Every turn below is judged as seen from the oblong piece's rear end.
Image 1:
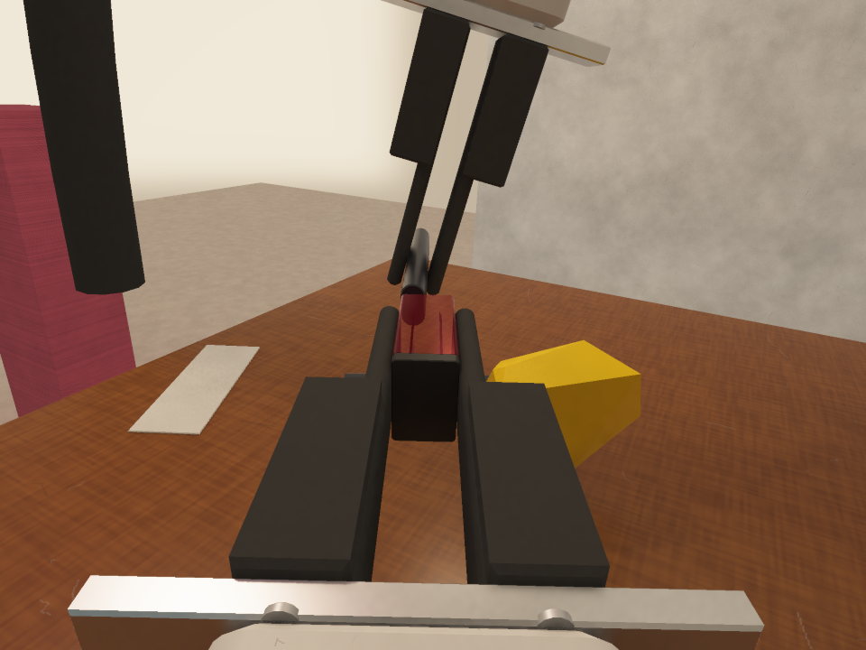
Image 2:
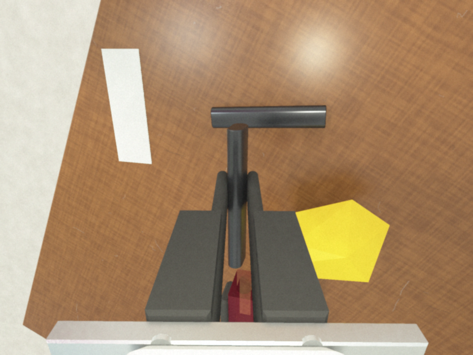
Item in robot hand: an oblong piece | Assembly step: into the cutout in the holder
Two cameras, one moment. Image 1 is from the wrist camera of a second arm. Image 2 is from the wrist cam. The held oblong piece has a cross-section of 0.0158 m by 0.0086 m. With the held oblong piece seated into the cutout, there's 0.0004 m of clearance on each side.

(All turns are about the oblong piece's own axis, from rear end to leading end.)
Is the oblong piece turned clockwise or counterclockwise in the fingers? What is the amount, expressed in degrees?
16° clockwise

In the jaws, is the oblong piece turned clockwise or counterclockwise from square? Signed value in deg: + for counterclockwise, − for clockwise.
-16
